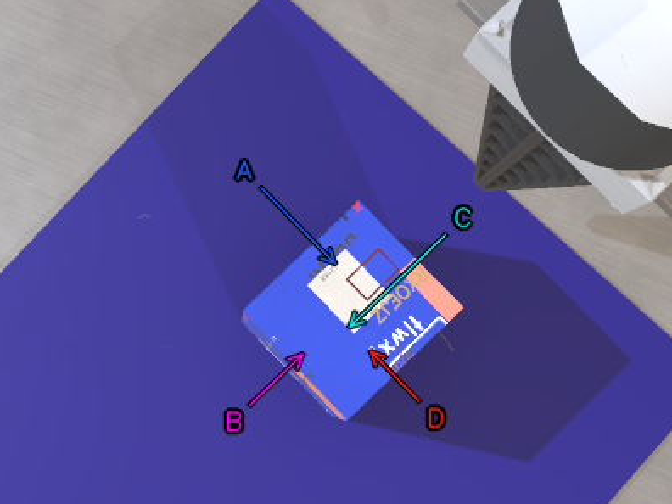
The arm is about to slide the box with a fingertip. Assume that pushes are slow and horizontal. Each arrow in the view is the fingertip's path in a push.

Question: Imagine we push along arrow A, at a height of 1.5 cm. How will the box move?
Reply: It slides, and turns clockwise by about 10° (seen from above).
